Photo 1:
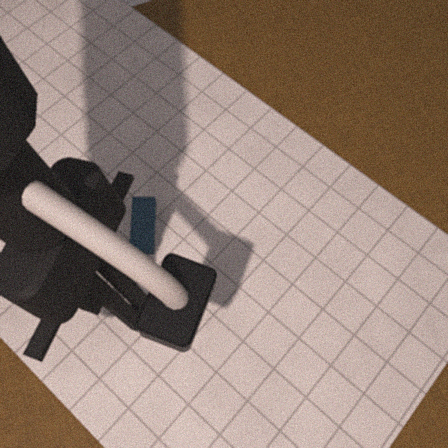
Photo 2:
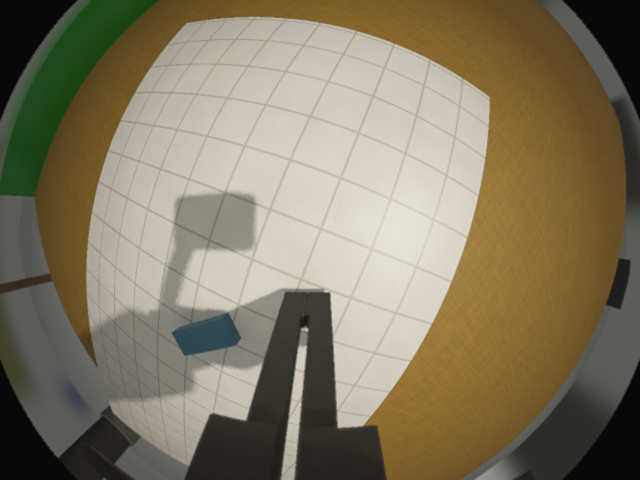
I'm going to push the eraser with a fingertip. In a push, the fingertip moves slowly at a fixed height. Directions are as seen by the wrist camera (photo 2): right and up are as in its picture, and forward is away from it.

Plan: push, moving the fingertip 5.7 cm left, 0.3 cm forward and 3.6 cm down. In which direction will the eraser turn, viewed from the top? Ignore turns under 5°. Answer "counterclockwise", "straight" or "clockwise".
clockwise

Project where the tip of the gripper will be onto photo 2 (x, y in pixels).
[228, 341]

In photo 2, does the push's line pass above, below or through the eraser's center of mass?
Below it
